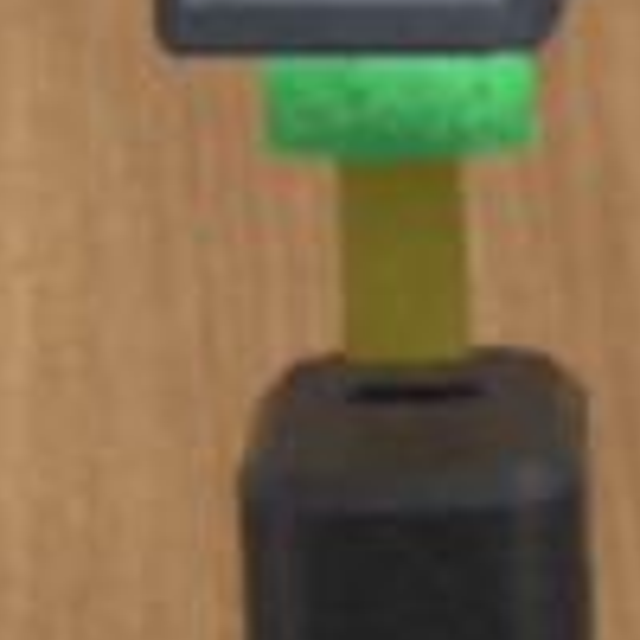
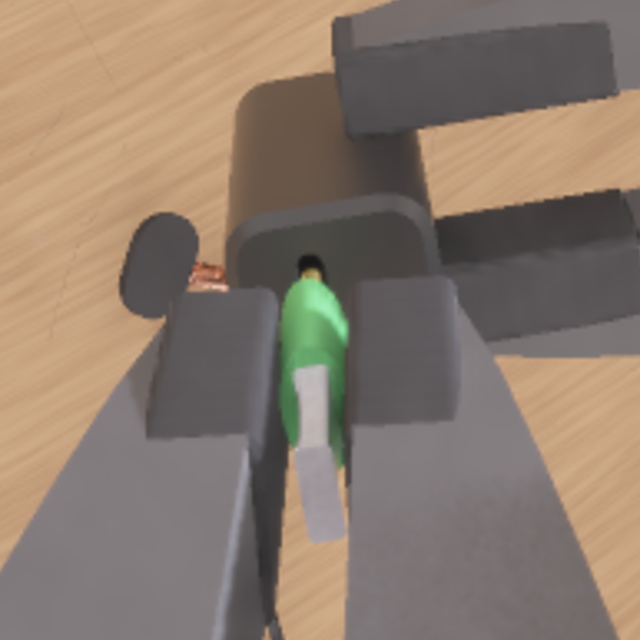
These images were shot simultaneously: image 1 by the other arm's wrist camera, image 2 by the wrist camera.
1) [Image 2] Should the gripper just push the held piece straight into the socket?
Yes. It's lined up and straight, so slide it straight in.

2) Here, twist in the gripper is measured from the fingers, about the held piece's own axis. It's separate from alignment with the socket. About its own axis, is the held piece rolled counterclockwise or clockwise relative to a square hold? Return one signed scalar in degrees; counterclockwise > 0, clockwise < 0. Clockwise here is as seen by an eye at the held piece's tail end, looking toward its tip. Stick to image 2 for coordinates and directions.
+5

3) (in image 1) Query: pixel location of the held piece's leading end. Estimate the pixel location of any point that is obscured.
(407, 355)

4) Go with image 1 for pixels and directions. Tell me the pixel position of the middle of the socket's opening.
(415, 392)

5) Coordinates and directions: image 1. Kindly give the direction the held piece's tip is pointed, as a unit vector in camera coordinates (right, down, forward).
[0.02, 0.97, 0.26]

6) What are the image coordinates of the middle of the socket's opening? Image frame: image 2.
(313, 286)

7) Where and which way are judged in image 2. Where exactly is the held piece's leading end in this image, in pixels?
(314, 296)

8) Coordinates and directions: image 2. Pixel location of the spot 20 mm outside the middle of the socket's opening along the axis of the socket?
(316, 390)

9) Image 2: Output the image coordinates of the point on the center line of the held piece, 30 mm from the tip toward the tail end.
(319, 466)

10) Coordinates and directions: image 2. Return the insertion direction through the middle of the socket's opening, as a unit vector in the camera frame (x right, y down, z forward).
[-0.04, -0.25, 0.97]

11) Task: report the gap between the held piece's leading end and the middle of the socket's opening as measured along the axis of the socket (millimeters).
1.6 mm

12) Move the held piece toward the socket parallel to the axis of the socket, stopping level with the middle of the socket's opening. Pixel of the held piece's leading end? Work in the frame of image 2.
(314, 289)

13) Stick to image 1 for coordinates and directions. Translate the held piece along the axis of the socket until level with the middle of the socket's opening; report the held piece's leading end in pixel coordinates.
(408, 393)

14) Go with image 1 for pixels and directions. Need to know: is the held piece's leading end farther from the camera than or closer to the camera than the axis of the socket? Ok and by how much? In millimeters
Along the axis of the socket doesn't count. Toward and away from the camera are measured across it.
0.0 mm
